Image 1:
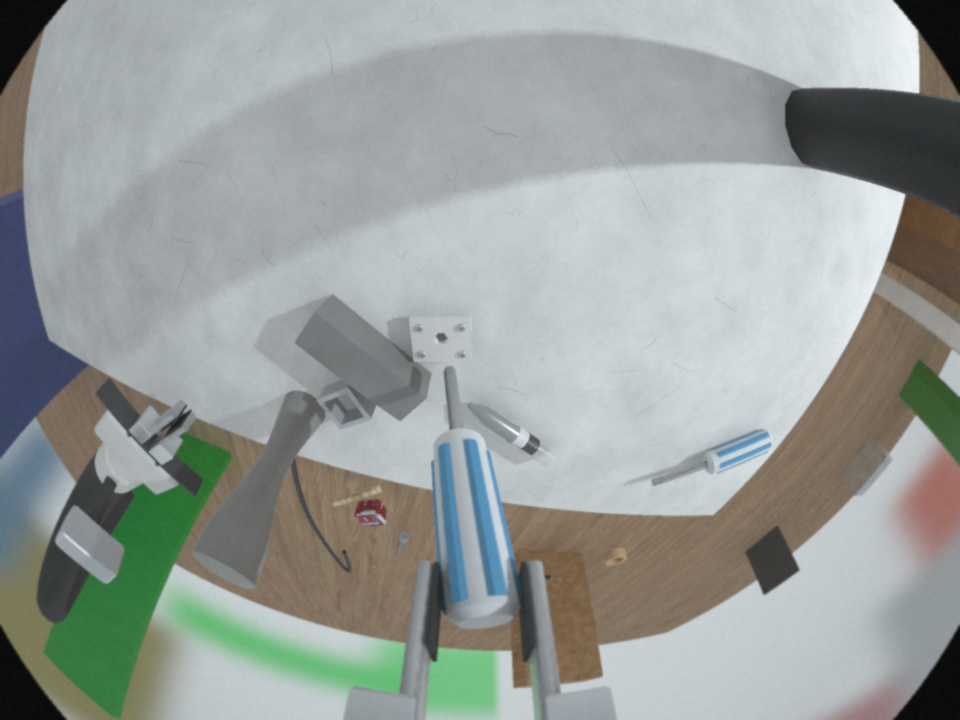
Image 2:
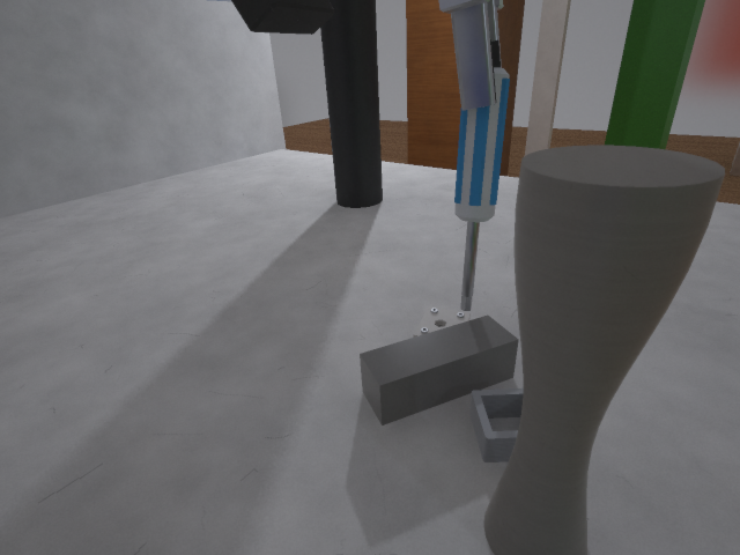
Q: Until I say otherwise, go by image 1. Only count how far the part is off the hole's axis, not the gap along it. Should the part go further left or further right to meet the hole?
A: left

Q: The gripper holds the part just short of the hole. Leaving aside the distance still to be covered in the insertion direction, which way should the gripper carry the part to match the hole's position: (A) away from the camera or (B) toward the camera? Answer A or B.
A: B

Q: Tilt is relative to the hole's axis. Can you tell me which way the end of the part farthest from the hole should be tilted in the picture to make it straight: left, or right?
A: Left

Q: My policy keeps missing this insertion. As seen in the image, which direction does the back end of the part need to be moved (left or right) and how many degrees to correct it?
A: Left, 8 degrees

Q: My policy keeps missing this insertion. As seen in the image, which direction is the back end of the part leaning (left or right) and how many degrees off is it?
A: Right, 8 degrees
